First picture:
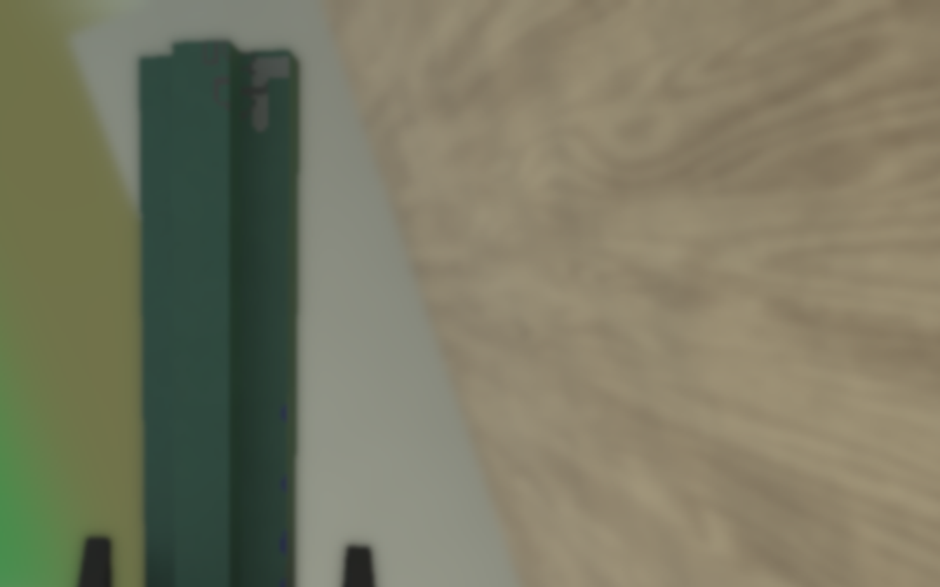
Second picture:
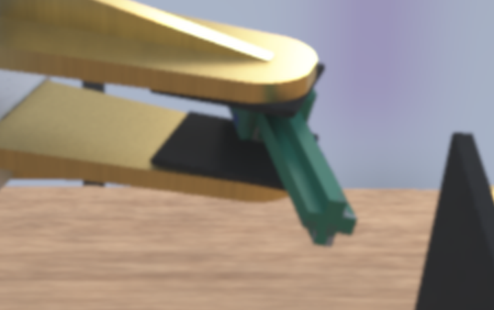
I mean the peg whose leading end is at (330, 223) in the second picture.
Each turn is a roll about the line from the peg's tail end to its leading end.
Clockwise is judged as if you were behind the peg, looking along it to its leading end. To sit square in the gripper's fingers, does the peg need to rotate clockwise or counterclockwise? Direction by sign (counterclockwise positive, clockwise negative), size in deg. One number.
-13.8
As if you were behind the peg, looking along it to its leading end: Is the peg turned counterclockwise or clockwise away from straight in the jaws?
counterclockwise
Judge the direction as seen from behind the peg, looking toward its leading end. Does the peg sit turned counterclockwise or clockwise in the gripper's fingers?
counterclockwise
